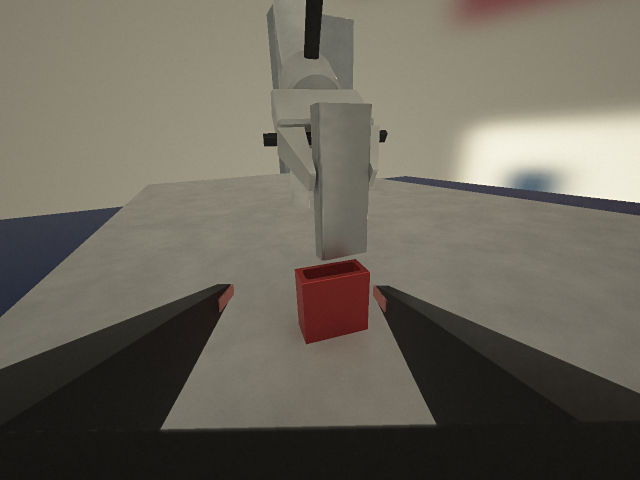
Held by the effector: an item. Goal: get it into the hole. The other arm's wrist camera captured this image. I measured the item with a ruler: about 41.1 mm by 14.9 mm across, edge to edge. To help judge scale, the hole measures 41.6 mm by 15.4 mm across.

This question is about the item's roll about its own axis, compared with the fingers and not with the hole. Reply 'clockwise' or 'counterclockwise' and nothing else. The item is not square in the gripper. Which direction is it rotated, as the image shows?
counterclockwise
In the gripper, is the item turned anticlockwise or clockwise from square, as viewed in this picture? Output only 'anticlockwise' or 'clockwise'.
anticlockwise
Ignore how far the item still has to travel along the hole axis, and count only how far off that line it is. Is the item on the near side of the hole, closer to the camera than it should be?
No
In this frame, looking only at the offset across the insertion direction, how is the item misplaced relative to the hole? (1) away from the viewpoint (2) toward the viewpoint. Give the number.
1
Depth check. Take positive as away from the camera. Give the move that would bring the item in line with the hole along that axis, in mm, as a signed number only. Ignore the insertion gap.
-27
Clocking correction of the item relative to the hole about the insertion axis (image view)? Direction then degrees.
CW 5 deg
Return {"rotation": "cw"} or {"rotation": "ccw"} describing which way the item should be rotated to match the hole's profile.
{"rotation": "cw"}
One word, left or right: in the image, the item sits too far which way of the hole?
right
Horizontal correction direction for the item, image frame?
left
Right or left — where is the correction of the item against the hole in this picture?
Left
